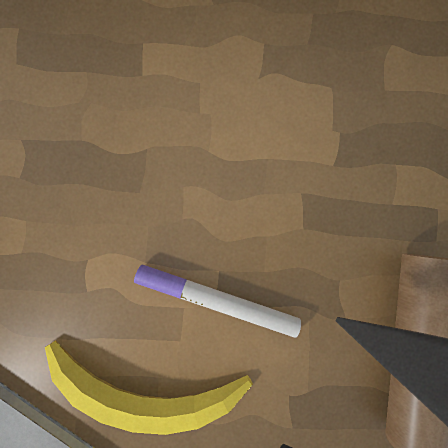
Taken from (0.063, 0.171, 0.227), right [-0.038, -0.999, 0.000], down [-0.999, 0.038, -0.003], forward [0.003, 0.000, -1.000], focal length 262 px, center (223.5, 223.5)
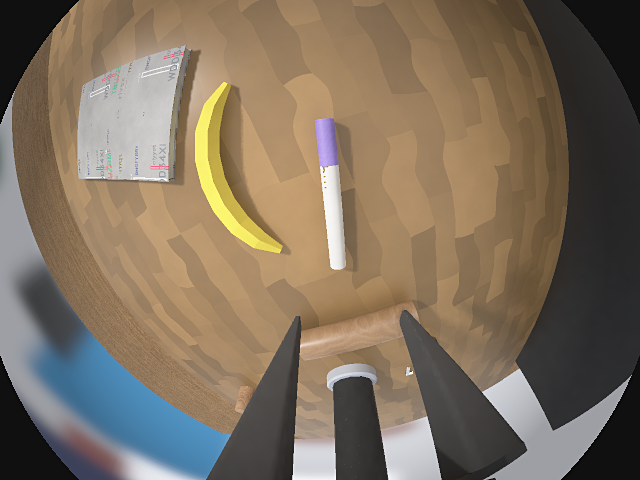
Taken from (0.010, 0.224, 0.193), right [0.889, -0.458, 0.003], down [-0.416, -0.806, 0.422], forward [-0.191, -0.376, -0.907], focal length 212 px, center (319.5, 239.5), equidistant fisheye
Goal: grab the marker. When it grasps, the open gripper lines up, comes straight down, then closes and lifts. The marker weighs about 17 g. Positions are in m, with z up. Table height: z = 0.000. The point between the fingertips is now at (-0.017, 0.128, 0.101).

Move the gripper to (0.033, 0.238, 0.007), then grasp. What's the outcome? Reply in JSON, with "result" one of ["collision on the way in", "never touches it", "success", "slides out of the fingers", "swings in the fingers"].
{"result": "success"}

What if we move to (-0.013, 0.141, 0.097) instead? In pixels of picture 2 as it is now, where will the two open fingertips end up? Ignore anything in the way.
(295, 300) and (399, 295)

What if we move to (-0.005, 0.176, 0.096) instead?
(274, 247) and (395, 245)

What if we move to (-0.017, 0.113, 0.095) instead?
(312, 327) and (402, 321)

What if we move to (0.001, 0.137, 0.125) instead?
(319, 335) and (438, 323)

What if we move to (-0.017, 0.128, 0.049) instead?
(304, 274) and (381, 271)

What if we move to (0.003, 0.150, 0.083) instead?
(313, 266) and (412, 263)

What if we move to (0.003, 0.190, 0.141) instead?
(243, 268) and (446, 262)

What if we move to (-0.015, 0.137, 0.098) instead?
(296, 307) and (399, 302)
